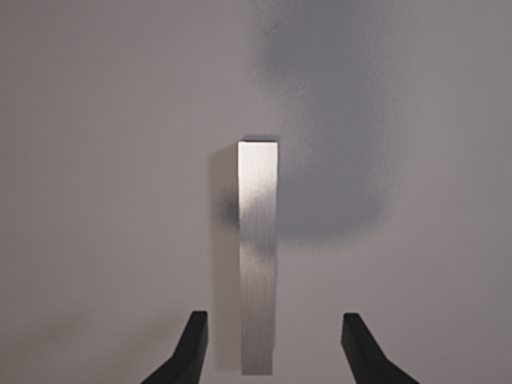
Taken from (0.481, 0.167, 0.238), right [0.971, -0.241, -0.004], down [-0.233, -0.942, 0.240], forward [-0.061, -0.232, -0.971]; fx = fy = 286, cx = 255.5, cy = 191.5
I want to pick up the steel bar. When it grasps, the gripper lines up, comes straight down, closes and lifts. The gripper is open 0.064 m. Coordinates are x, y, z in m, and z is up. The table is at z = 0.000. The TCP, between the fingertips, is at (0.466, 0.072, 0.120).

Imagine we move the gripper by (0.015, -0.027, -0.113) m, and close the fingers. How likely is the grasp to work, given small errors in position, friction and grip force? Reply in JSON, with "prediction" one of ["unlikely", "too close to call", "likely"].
{"prediction": "unlikely"}
